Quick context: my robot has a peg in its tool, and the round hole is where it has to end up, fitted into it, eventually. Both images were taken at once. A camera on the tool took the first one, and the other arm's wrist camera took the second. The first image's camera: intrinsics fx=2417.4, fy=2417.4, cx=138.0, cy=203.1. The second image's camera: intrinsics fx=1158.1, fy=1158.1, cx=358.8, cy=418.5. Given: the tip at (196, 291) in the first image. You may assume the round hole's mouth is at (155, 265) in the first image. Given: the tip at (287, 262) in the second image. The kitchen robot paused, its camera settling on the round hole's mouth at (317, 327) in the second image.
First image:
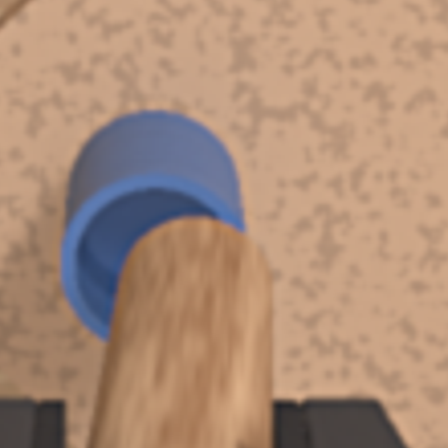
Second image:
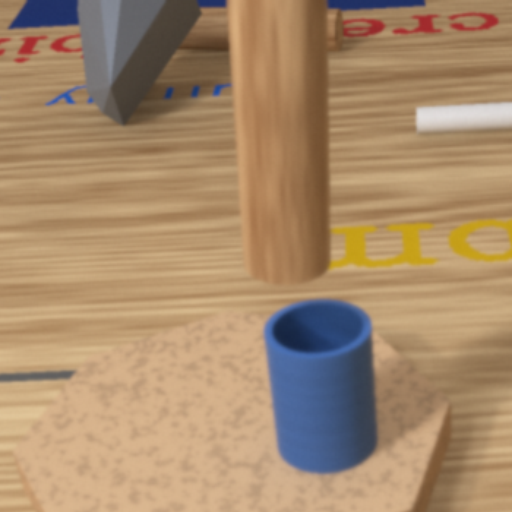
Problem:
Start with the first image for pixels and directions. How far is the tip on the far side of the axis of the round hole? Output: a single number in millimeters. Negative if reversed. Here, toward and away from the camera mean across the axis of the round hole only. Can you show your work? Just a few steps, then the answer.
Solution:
The first image: tip at (196, 291), round hole at (155, 265)
The second image: tip at (287, 262), round hole at (317, 327)
Let g be the gap along the axis, d the offset away from the first image's camera, and s the offset to the right in the first image
s ≈ 3.5 mm
In the first image it looks 2.3 mm out along the axis: 0.31 g + 0.95 d - 0.02 s = 2.3
In the second image it looks 10.4 mm out along the axis: 0.84 g + 0.52 d + 0.13 s = 10.4
Solving: g = 12.9 mm, d = -1.7 mm
Final answer: -1.7

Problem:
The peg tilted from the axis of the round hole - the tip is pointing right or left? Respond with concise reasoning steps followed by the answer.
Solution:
Tip at (196, 291)
30 mm back along its center line: (182, 419)
If it were straight, that would be at (205, 419)
The difference has a component of 22.6 px left
At about 13.37 px/mm, that's 22.6 / 13.37 = 1.7 mm
Its back end leans asin(1.7 / 30) = 3° that way, so its tip points right
Final answer: right

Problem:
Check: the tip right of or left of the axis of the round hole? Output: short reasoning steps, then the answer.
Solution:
Tip at (196, 291), round hole at (155, 265)
Gap along the axis ≈ 12.8 mm
Pushed straight in, it lands at (193, 247)
Its miss has a component of 38.5 px right
Scale that way ≈ 10.88 px/mm
Offset = 38.5 / 10.88 = 3.5 mm
Final answer: right
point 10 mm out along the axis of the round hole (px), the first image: (156, 300)
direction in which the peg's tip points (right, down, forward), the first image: [0.06, -0.29, 0.96]
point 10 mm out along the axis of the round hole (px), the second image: (313, 273)
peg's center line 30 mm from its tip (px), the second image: (279, 73)
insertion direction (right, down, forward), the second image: [0.05, 0.80, 0.60]
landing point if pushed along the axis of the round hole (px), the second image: (294, 332)
